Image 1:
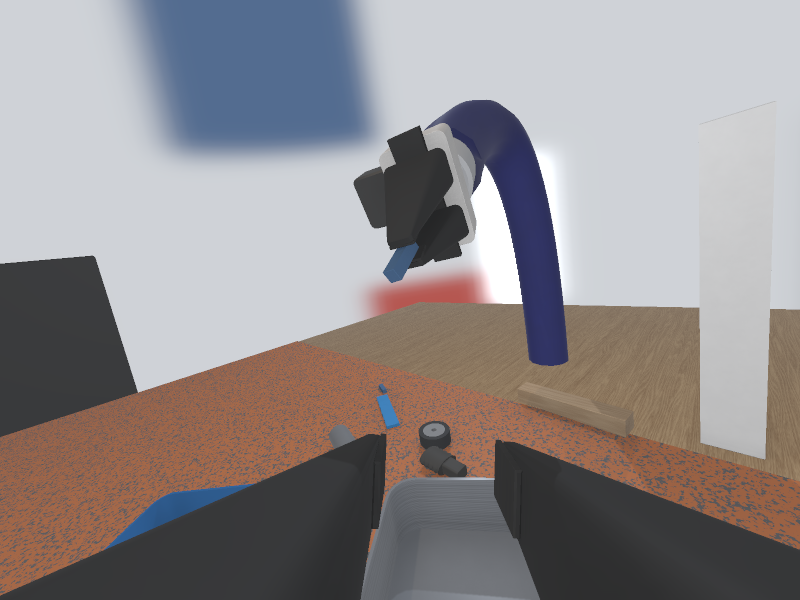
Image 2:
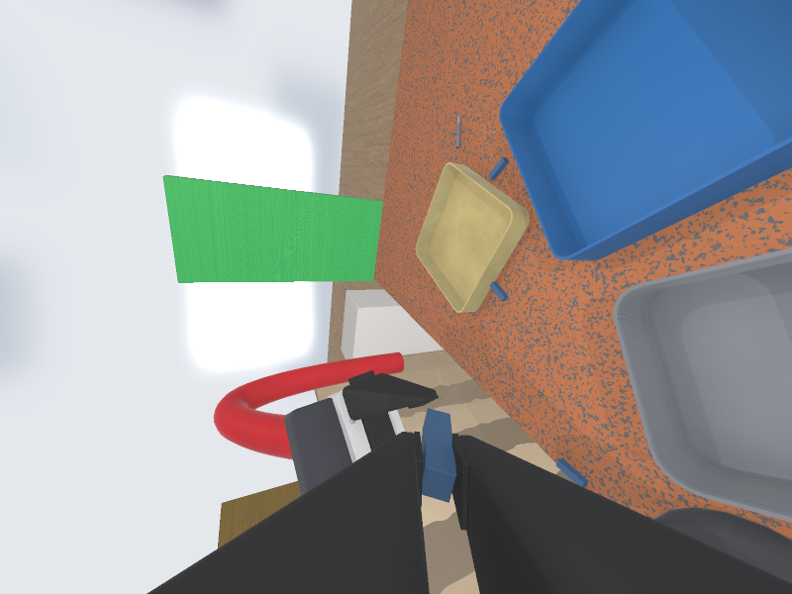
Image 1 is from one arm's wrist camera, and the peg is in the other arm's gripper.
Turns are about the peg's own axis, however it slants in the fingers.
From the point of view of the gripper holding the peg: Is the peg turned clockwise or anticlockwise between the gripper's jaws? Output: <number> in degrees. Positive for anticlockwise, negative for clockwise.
-11
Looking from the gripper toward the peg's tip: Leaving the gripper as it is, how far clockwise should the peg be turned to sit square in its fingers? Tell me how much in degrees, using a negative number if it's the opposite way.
-11
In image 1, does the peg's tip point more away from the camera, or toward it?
Toward
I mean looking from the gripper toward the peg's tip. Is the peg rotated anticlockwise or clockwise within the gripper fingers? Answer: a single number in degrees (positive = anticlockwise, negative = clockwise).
-11
